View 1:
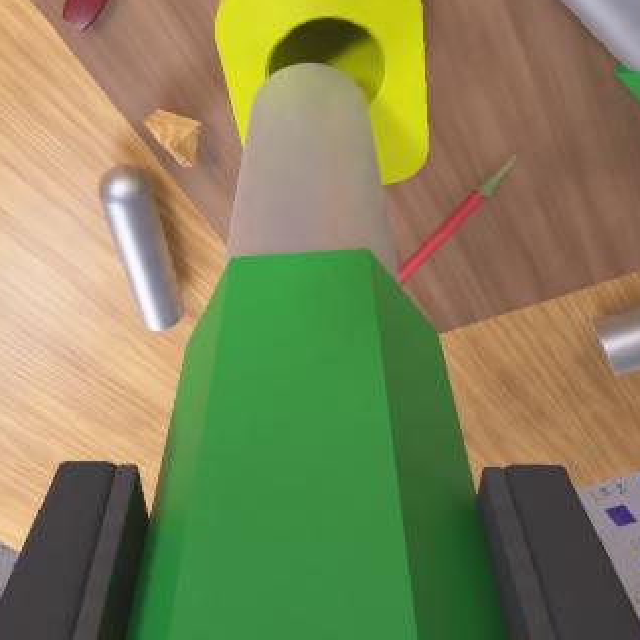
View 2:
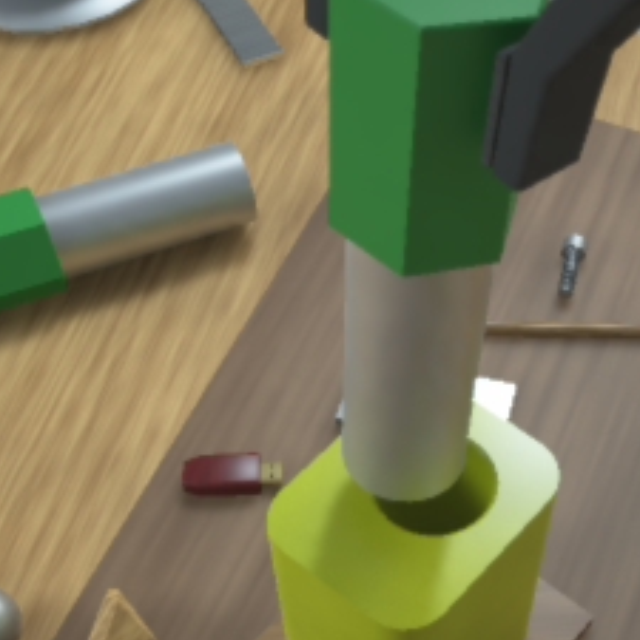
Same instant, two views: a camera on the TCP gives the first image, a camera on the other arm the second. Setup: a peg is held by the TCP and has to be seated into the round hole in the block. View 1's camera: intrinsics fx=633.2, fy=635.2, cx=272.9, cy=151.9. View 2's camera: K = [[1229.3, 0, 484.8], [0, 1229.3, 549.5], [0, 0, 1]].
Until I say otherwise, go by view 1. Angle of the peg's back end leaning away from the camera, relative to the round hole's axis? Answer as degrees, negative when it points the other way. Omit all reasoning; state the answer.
-5.1
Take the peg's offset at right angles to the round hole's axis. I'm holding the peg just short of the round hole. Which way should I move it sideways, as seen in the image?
Right.
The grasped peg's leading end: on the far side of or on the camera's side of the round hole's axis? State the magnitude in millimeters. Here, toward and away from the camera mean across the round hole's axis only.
5 mm to the far side
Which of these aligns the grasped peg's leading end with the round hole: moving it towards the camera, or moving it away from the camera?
towards
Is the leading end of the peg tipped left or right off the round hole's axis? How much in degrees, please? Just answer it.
1.0° right
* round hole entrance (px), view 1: (327,74)
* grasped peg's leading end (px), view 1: (308,118)
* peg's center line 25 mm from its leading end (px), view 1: (309,172)
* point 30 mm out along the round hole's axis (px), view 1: (334,139)
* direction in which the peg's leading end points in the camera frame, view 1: [0.05, -0.50, 0.86]
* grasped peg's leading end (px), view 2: (403,451)
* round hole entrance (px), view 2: (433,481)
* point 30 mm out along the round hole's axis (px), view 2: (437,407)
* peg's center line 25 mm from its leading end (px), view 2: (410,379)
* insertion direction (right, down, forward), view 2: [-0.06, 0.50, 0.86]
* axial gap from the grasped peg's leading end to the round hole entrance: 12 mm
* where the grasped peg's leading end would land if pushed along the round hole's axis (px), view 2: (403,480)
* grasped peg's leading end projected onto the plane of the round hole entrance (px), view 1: (307,93)
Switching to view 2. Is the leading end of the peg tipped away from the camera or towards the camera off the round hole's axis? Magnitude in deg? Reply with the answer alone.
4.4° towards
